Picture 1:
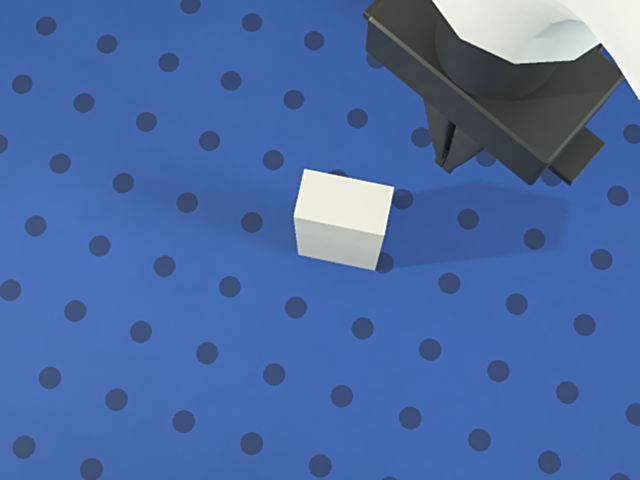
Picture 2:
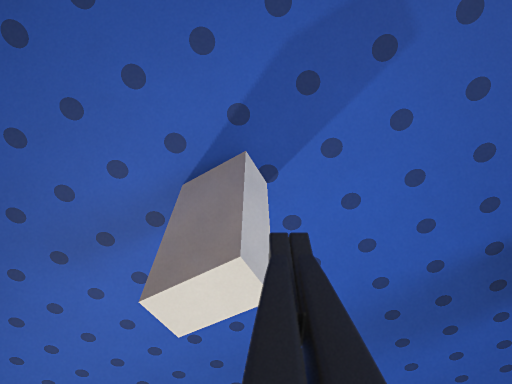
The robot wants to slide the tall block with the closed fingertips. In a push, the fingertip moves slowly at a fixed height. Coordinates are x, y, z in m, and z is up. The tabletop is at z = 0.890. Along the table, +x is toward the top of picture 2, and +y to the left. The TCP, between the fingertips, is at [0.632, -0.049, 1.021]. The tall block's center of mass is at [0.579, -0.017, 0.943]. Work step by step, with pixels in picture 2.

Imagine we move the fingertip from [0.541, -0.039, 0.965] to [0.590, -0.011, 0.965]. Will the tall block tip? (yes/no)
Center of mass: [217, 228]
Path: [256, 301] to [202, 237]
The push is 0.075 m up, and the edge of the base is 0.015 m past the center of mass.
Tipping takes table friction over about 0.2, and most tables have more.
Answer: yes
